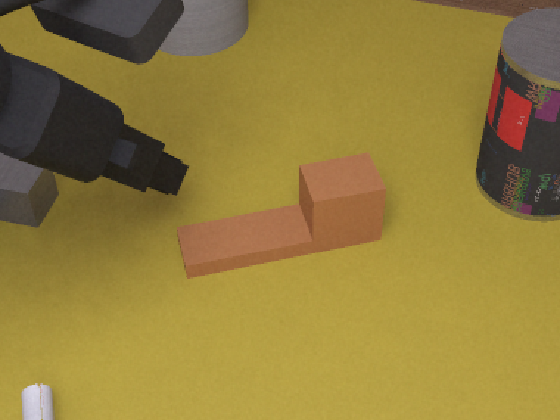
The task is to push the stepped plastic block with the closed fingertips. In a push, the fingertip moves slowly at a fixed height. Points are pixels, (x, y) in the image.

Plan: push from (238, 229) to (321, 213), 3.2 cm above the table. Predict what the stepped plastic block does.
It slides, and turns counterclockwise by about 15° (seen from above).
